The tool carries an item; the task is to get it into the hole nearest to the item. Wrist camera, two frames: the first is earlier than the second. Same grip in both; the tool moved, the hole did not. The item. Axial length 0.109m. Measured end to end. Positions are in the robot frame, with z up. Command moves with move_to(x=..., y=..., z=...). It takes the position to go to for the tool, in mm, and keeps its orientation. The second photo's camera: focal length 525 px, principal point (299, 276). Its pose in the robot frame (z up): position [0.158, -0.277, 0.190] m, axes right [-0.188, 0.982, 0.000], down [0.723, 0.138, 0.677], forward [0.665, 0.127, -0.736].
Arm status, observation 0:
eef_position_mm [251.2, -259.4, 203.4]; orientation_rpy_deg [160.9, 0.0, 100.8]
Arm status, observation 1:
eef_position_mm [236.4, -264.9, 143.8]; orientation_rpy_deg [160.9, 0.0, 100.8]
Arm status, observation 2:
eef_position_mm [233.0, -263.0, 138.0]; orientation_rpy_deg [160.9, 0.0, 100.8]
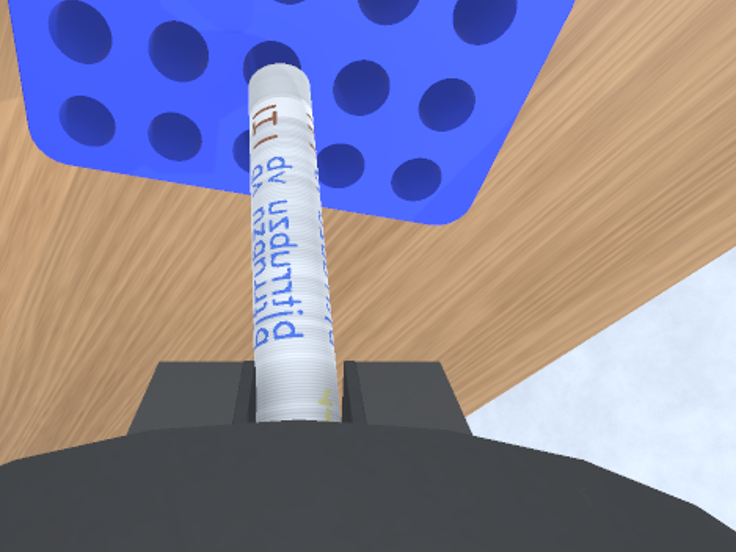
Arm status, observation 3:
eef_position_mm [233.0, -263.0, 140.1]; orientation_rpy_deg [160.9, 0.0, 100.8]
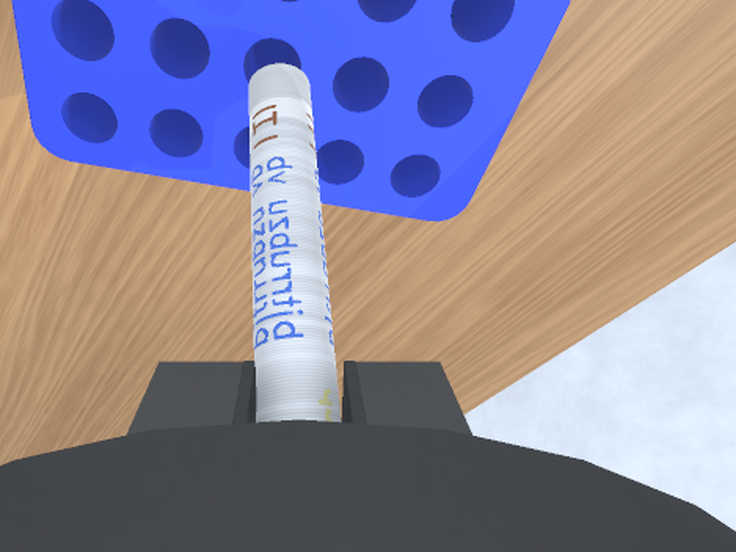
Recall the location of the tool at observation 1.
[236.4, -264.9, 143.8]
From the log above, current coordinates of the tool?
[233.0, -263.0, 140.1]
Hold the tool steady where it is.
move_to(x=233.0, y=-263.0, z=140.1)
